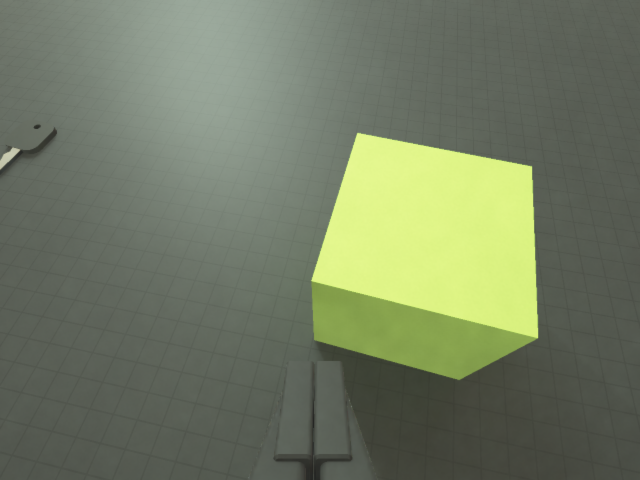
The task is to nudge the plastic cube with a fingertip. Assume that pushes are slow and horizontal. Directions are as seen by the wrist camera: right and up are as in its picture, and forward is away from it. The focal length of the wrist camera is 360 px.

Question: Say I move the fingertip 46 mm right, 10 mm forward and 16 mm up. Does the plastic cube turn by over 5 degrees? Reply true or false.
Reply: true
